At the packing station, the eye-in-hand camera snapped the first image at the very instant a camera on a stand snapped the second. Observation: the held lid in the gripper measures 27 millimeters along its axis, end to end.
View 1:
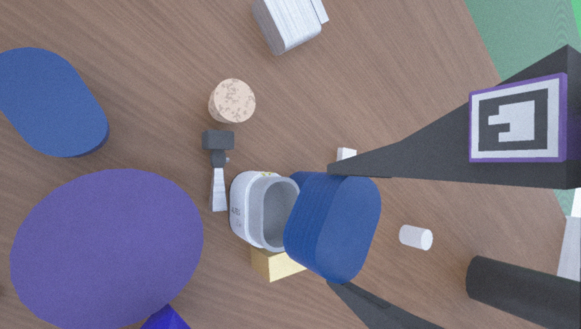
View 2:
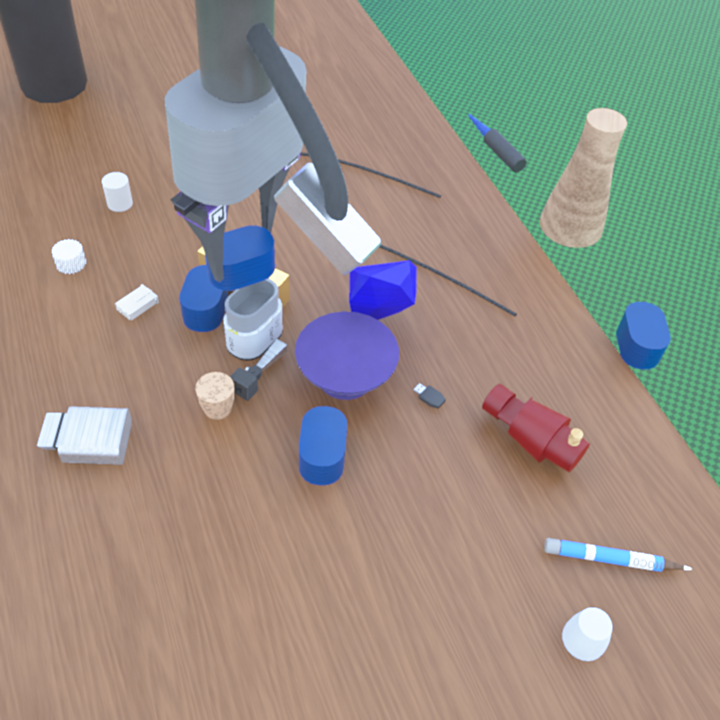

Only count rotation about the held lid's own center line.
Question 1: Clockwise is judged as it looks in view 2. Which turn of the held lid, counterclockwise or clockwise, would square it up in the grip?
Counterclockwise
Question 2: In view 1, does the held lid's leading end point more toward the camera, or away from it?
Away
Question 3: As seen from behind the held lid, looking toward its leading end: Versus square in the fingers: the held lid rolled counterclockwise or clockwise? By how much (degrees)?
Clockwise, 28°
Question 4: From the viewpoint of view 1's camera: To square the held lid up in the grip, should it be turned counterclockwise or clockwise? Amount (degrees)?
Counterclockwise, 28°
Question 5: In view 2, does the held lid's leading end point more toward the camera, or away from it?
Away
